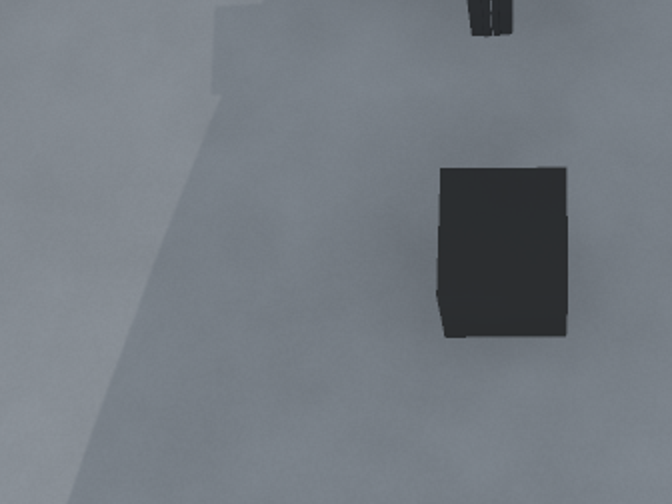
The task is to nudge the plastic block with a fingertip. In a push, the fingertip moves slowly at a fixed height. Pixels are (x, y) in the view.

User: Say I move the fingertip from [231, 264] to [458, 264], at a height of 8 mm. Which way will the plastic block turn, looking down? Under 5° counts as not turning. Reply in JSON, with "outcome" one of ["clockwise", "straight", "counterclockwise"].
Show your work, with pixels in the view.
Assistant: In the view, it goes mostly right.
The center of mass is at [504, 254]. Projected to the push's height, it's at [505, 263].
The push's line passes through the center of mass.
Pushing right, through the center of mass, slides it with almost no turn.
Answer: {"outcome": "straight"}
